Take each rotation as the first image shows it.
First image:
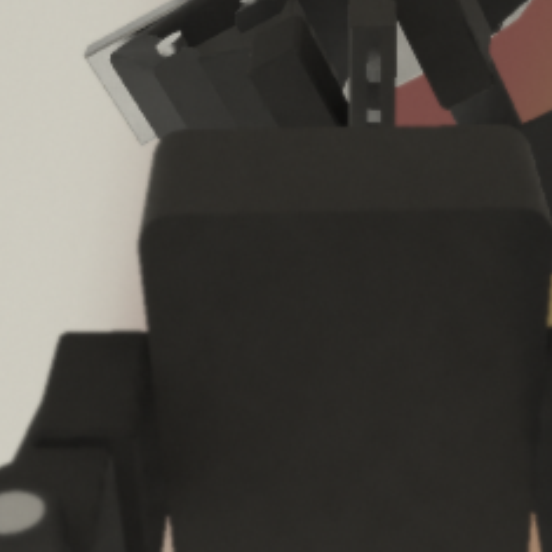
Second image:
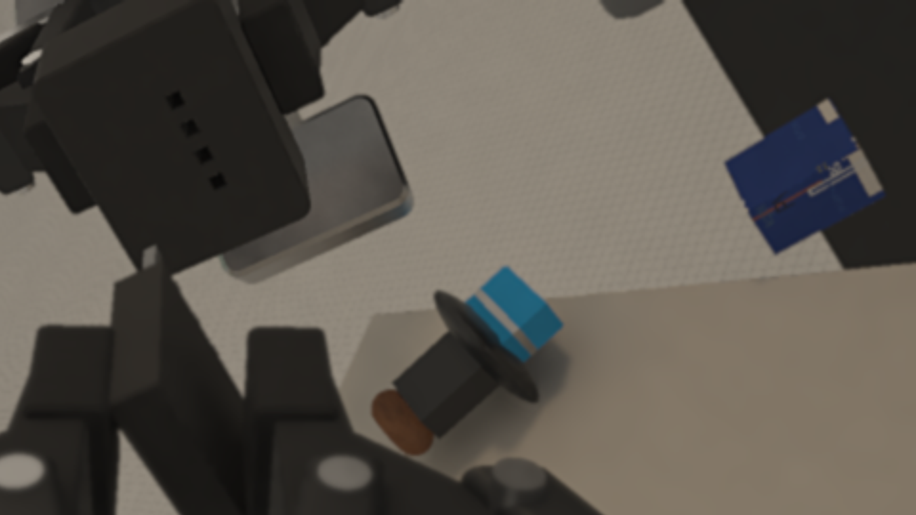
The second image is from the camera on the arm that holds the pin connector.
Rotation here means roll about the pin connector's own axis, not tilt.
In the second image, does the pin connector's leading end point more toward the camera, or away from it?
away
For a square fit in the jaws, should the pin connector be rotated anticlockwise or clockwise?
anticlockwise
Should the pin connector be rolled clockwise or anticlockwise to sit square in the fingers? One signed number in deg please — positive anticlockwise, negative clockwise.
28
